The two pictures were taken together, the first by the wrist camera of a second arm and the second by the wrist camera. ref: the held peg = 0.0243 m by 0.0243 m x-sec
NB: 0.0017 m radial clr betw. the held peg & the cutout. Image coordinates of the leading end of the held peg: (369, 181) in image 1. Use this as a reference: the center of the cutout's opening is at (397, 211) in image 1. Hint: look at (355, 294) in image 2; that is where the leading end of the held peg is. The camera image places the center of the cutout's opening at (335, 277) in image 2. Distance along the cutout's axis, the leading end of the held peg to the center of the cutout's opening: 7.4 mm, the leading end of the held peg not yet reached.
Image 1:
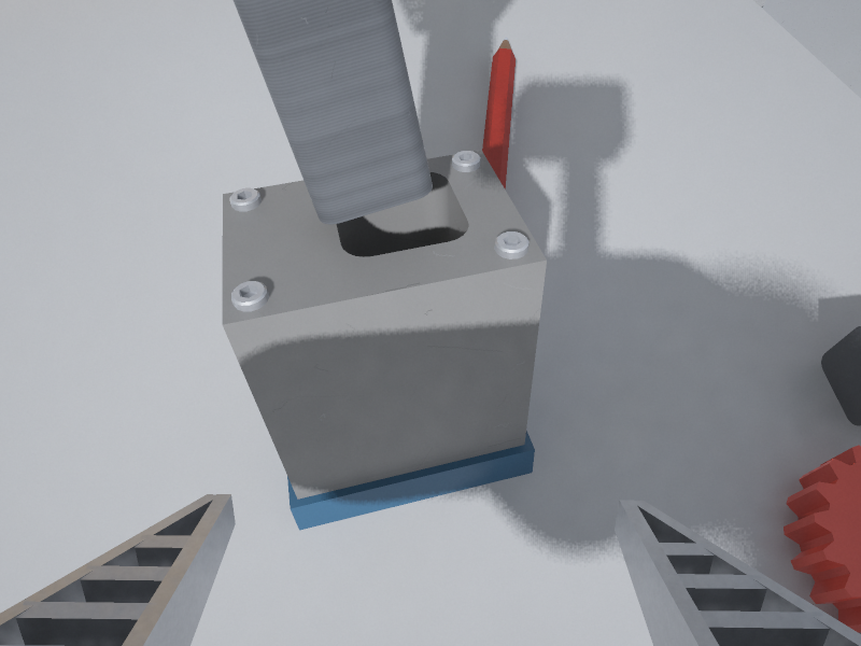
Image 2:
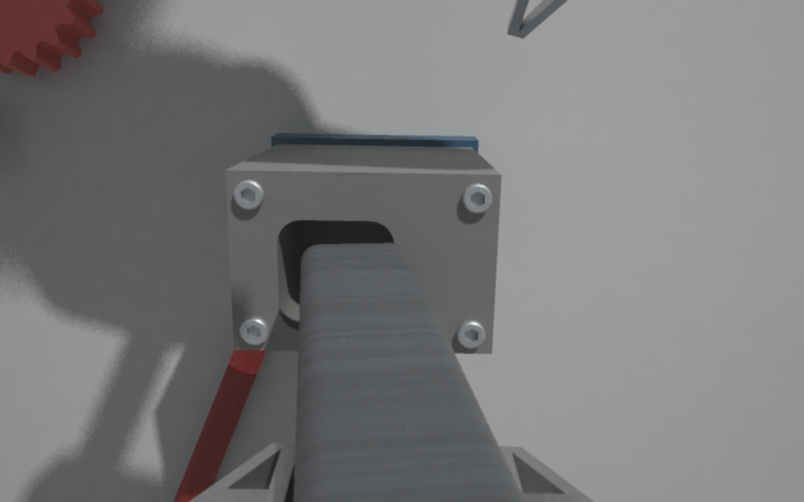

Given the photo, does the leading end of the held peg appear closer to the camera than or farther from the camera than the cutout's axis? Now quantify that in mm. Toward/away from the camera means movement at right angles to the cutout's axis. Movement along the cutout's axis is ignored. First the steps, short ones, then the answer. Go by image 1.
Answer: Image 1: tip at (369, 181), cutout at (397, 211)
Image 2: tip at (355, 294), cutout at (335, 277)
Let g be the gap along the axis, d the offset away from image 1's camera, and s the offset to the right in image 1
s ≈ -5.3 mm
In image 1 it looks 6.7 mm out along the axis: 0.82 g + 0.58 d + 0.01 s = 6.7
In image 2 it looks 2.4 mm out along the axis: 0.3 g + 0.93 d + 0.19 s = 2.4
Solving: g = 7.3 mm, d = 1.3 mm
Final answer: 1.3 mm farther
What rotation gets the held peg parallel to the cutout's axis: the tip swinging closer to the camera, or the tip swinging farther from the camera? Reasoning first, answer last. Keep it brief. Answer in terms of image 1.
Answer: If it were straight, the held peg would be seen about 58° from end-on
It's seen about 60° from end-on
Its tail end leans 60 - 58 = 2° farther from the camera, so its tip points closer to the camera
Final answer: Farther
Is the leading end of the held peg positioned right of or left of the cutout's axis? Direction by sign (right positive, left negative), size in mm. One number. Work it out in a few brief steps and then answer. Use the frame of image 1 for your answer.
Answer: Tip at (369, 181), cutout at (397, 211)
Gap along the axis ≈ 7.4 mm
Pushed straight in, it lands at (373, 210)
Its miss has a component of 23.9 px left
Scale that way ≈ 4.49 px/mm
Offset = 23.9 / 4.49 = 5.3 mm
Final answer: -5.3
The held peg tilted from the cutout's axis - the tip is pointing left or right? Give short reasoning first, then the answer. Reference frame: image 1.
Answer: Tip at (369, 181)
30 mm back along its center line: (325, 38)
If it were straight, that would be at (349, 36)
The difference has a component of 23.5 px left
At about 5.61 px/mm, that's 23.5 / 5.61 = 4.2 mm
Its tail end leans asin(4.2 / 30) = 8° that way, so its tip points right
Final answer: Right
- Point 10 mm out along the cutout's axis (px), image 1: (393, 171)
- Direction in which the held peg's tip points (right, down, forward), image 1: [0.19, 0.69, 0.69]
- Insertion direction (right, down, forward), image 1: [0.05, 0.69, 0.72]
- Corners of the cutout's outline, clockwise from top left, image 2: (276, 219), (394, 221), (393, 332), (279, 330)
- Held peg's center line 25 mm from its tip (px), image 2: (364, 340)
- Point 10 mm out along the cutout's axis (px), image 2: (331, 289)
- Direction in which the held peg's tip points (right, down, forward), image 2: [-0.13, -0.30, 0.95]
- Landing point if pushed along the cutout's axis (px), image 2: (357, 284)
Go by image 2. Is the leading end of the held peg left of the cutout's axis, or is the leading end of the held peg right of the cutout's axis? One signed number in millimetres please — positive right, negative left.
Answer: 5.5
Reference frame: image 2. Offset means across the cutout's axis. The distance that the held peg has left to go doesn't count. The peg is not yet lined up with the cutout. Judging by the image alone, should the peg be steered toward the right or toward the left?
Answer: Toward the left
